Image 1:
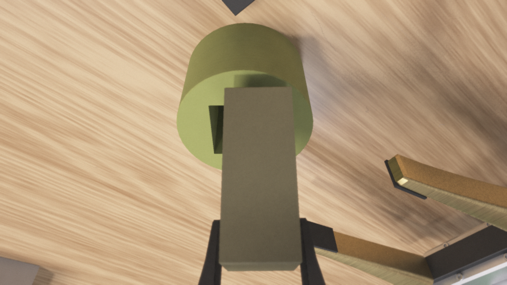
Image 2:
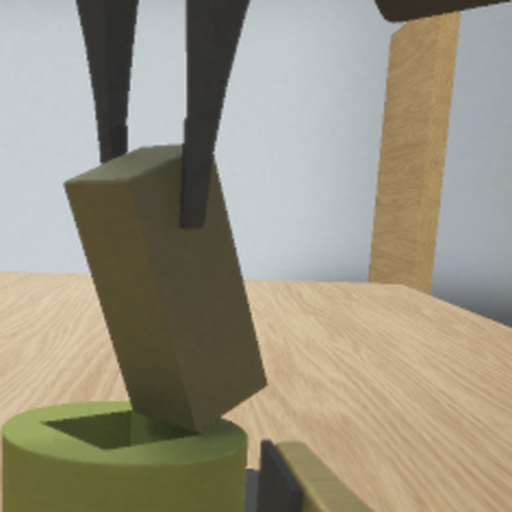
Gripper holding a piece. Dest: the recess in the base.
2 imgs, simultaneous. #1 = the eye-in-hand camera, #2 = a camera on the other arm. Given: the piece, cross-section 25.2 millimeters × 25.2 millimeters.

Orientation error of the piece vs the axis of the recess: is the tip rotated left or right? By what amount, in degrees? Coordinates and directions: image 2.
right, 17°

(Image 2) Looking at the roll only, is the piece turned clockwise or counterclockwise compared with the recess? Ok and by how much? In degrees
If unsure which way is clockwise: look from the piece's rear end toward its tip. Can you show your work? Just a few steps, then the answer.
Across its tip, its midline runs from (165, 422) to (231, 379)
Matched to the recess, that would run from (165, 422) to (232, 379)
So it's rolled about 1° counterclockwise
Answer: counterclockwise, 1°

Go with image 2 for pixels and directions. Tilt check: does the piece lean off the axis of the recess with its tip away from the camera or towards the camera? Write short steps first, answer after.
If it were straight, the piece would be seen about 77° from end-on
It's seen about 64° from end-on
Its rear end leans 77 - 64 = 13° towards the camera, so its tip points away from the camera
Answer: away

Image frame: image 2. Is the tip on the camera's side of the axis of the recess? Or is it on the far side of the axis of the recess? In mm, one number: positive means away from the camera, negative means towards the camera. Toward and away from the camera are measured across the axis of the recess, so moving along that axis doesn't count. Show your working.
Image 2: tip at (199, 400), recess at (119, 428)
Image 1: tip at (258, 103), recess at (243, 130)
Let g be the gap along the axis, d the offset away from image 2's camera, and s the offset to the right in image 2
s ≈ 20.2 mm
In image 2 it looks 8.0 mm out along the axis: 0.97 g + 0.25 d - 0.01 s = 8.0
In image 1 it looks 5.7 mm across the axis (right is positive): -0.8 d + 0.6 s = 5.7
Solving: g = 6.4 mm, d = 8.0 mm
Answer: 8.0

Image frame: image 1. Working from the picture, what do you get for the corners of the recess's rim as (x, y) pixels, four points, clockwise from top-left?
(208, 105), (277, 104), (275, 153), (214, 153)

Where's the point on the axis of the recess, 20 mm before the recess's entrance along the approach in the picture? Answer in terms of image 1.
(243, 162)

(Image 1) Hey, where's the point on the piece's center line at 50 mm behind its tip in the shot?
(260, 227)

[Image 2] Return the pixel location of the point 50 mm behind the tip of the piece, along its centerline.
(150, 217)

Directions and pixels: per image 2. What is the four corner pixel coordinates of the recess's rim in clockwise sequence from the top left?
(39, 422), (131, 409), (202, 434), (104, 450)

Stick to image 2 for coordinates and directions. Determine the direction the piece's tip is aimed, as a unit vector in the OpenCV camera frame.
[0.29, 0.87, 0.40]

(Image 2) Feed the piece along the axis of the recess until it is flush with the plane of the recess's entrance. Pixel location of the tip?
(198, 424)

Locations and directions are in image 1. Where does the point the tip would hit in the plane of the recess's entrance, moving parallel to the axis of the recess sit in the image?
(258, 94)
